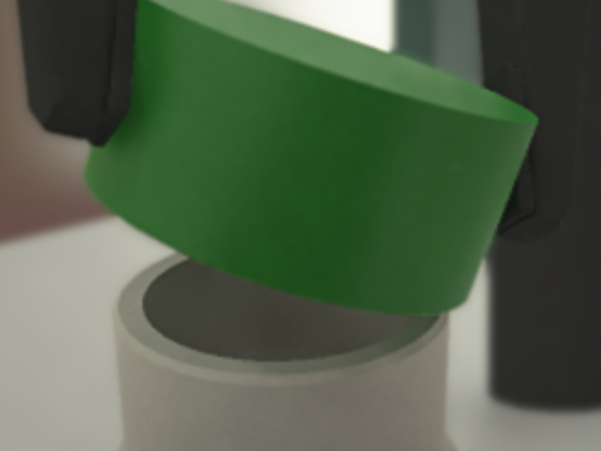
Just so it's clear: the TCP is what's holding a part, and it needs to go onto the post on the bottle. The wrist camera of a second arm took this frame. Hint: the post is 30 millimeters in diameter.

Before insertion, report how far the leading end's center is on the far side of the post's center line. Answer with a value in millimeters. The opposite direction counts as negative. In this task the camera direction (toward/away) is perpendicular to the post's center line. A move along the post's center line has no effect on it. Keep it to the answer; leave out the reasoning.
0.6

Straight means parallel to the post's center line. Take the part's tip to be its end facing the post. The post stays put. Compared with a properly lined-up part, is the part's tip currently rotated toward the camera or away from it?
The tip is rotated 7° toward the camera.

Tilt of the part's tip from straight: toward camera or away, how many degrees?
Toward, 7°

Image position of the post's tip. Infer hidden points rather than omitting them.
(281, 294)

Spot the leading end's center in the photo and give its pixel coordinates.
(279, 228)

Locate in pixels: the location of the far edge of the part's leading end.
(271, 181)

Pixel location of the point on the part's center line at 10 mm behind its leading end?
(315, 120)

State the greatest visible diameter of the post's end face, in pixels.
326

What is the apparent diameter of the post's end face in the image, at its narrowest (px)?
141

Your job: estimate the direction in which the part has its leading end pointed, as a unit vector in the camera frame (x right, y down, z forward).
[-0.31, 0.91, 0.27]

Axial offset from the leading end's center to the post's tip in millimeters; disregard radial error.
6.1 mm

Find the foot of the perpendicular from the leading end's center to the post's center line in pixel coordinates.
(279, 231)

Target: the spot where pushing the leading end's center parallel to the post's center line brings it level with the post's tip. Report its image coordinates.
(280, 291)
